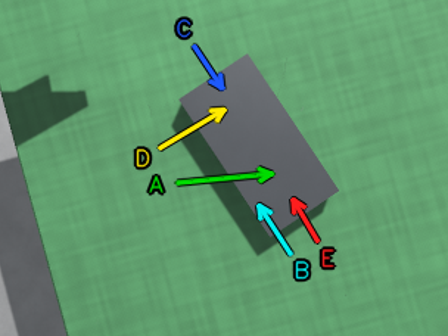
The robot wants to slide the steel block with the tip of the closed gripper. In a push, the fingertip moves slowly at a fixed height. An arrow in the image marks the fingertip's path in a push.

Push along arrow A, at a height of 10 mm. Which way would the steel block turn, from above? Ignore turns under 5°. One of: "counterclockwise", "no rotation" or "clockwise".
counterclockwise
